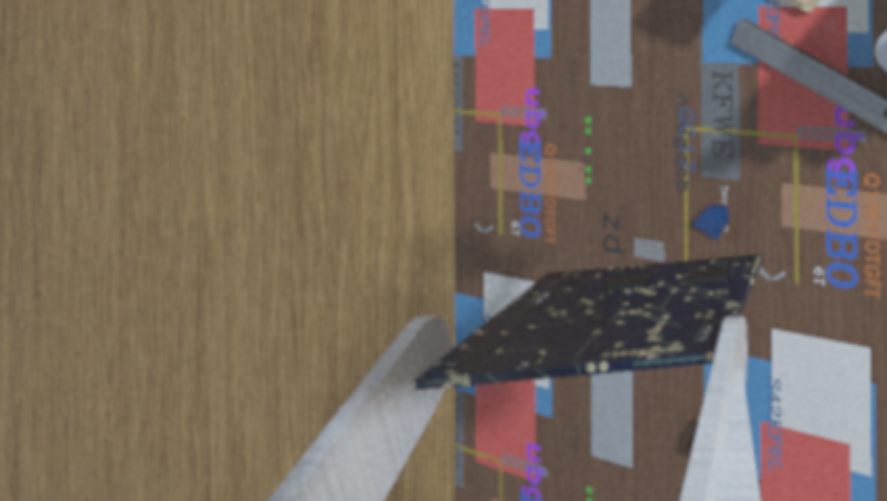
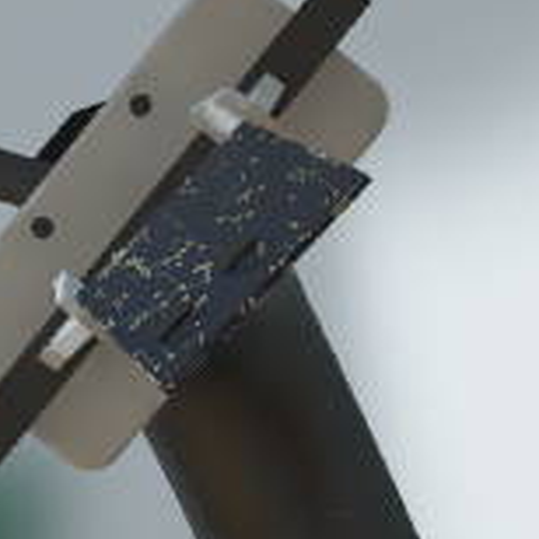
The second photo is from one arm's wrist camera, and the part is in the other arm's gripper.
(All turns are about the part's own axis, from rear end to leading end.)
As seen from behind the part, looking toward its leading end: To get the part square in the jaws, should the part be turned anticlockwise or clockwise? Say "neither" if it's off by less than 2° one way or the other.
clockwise
